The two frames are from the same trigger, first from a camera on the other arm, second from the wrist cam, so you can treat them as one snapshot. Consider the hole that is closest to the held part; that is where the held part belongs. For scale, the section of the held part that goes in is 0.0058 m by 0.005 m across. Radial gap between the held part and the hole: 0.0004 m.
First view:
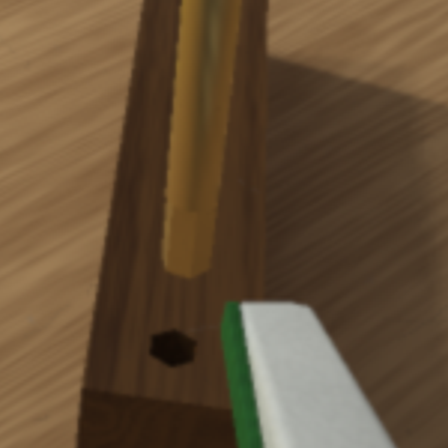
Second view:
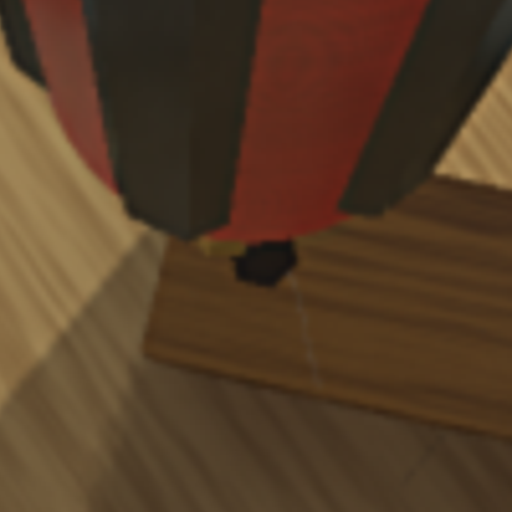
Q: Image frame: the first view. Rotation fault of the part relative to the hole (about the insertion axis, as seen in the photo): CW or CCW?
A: CCW
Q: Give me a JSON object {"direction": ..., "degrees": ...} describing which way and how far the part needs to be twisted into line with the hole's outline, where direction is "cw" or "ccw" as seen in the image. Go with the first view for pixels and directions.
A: {"direction": "cw", "degrees": 13}
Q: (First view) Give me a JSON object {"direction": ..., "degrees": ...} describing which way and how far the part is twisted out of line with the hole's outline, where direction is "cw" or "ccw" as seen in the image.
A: {"direction": "ccw", "degrees": 13}
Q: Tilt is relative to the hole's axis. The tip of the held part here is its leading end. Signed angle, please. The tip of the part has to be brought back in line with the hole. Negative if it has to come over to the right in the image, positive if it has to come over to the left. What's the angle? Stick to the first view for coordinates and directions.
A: 2°
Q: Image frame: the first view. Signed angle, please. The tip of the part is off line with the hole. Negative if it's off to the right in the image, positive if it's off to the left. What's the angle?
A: -2°
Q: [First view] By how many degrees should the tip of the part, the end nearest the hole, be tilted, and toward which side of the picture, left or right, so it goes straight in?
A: 2° to the left
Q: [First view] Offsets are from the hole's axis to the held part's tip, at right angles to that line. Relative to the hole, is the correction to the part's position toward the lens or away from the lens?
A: Away from the lens
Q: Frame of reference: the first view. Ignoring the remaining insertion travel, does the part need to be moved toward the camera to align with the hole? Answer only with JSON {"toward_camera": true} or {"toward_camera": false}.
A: {"toward_camera": false}
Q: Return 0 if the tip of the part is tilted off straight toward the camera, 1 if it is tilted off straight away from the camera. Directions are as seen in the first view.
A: 0
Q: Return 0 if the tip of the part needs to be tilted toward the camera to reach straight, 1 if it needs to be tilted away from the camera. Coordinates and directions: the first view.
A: 1
